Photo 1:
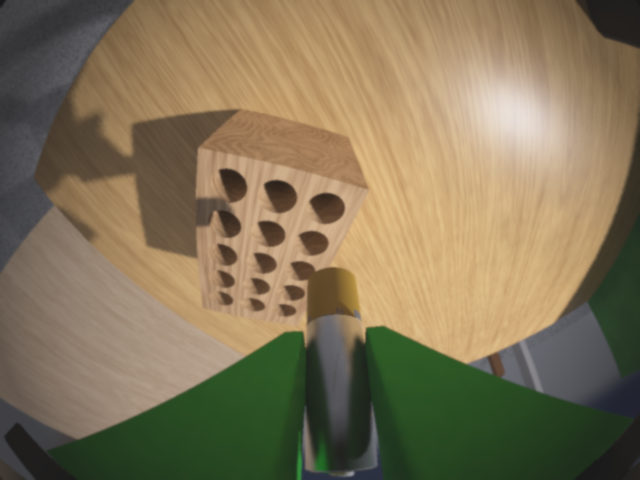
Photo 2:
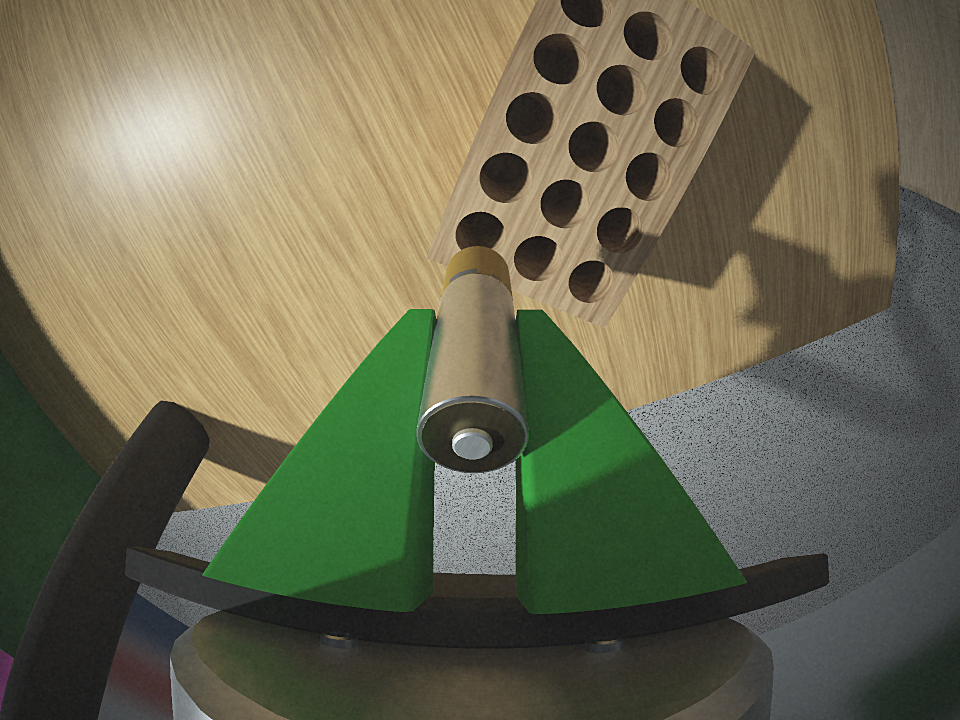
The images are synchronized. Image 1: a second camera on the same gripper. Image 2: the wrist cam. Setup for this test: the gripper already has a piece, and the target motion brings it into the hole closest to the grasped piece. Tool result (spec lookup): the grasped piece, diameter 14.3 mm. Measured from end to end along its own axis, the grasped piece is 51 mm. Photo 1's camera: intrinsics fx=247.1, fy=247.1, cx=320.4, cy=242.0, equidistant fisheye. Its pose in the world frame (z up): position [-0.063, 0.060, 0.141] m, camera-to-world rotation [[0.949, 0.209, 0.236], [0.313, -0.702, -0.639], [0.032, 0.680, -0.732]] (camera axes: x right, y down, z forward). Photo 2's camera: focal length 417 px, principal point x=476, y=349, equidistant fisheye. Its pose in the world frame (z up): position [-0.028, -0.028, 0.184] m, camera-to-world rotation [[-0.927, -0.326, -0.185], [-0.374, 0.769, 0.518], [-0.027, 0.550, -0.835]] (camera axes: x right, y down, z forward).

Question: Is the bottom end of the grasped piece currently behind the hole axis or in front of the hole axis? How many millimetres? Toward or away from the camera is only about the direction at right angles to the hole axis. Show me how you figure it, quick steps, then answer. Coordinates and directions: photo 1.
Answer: Photo 1: tip at x=331, y=282, hole at x=325, y=209
Photo 2: tip at x=477, y=275, hole at x=480, y=235
Let g be the gap along the axis, d the offset away from photo 1's camera, and s the offset to the right in photo 1
s ≈ 0.0 mm
In photo 1 it looks 21.2 mm out along the axis: 0.58 g + 0.82 d = 21.2
In photo 2 it looks 8.9 mm out along the axis: 0.3 g - 0.95 d + 0.07 s = 8.9
Solving: g = 34.4 mm, d = 1.5 mm
Answer: Behind, 1.5 mm
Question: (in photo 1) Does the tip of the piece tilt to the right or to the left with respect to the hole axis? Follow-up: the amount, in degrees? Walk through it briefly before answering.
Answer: Tip at x=331, y=282
50 mm back along its center line: x=341, y=469
If it were straight, that would be at x=344, y=469
The difference has a component of 3.0 px to the left
At about 5.0 px/mm, that's 3.0 / 5.0 = 0.6 mm
Its back end leans asin(0.6 / 50) = 1° that way, so its tip points to the right
Answer: Right, 1 degree
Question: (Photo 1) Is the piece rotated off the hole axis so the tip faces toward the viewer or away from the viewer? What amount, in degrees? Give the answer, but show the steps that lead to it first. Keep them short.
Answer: If it were straight, the piece would be seen about 52° from end-on
It's seen about 51° from end-on
Its back end leans 52 - 51 = 1° toward the viewer, so its tip points away from the viewer
Answer: Away, 1 degree
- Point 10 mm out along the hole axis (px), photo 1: x=327, y=225
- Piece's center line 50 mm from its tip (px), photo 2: x=472, y=440
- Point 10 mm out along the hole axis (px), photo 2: x=479, y=246
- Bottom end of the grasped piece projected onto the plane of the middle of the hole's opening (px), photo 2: x=480, y=230
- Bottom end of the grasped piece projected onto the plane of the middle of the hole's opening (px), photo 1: x=326, y=212
